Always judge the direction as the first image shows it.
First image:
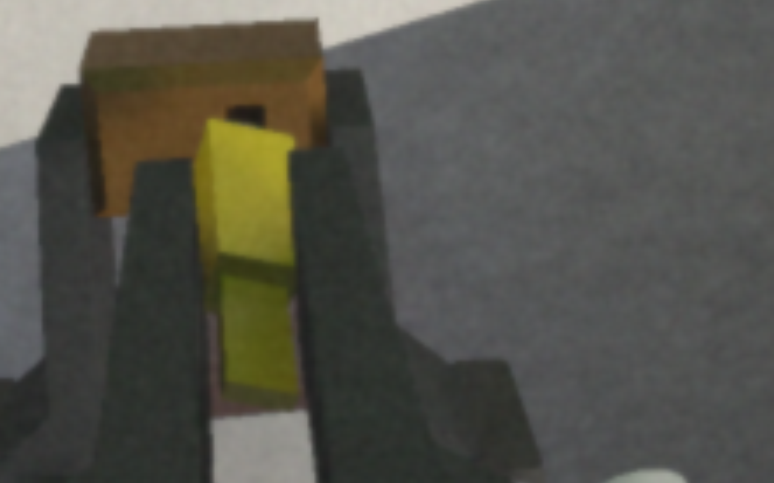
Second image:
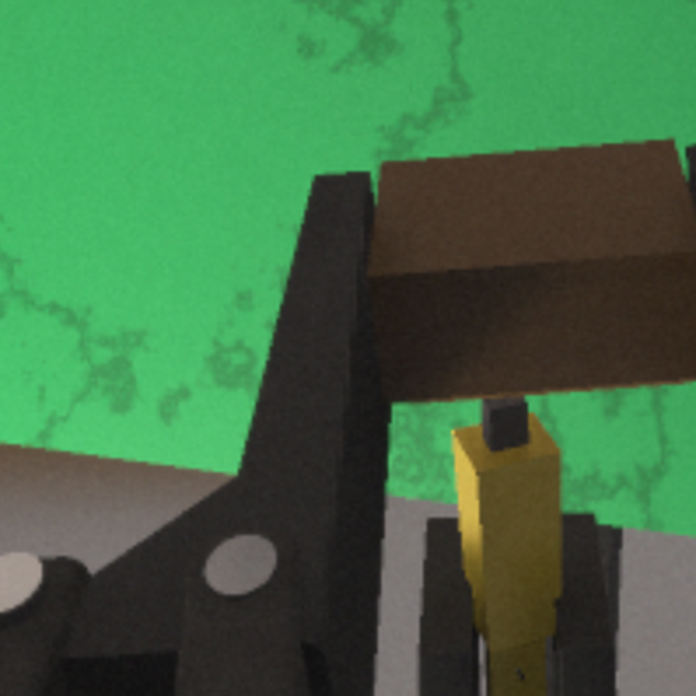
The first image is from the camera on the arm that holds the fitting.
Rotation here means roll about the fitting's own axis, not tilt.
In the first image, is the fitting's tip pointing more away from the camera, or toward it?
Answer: Away
